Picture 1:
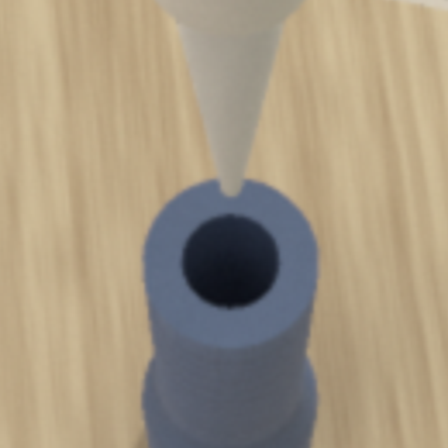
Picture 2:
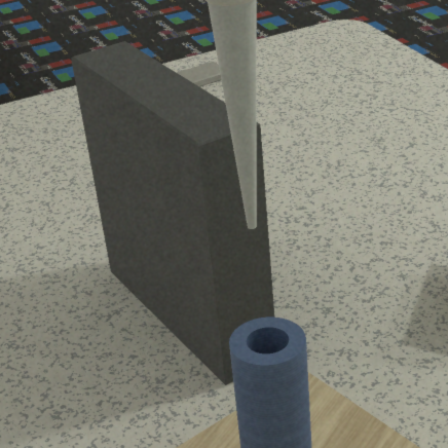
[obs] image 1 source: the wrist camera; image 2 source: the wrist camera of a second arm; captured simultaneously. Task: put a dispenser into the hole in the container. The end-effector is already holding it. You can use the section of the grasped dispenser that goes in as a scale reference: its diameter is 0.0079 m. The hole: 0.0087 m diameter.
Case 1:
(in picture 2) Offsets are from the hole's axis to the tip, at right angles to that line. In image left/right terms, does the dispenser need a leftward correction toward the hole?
No
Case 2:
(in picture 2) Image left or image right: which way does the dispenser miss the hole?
Image left
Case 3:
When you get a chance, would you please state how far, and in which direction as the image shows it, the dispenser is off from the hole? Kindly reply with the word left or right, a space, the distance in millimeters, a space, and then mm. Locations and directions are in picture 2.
left 1.2 mm
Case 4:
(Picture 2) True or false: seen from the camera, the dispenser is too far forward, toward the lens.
True
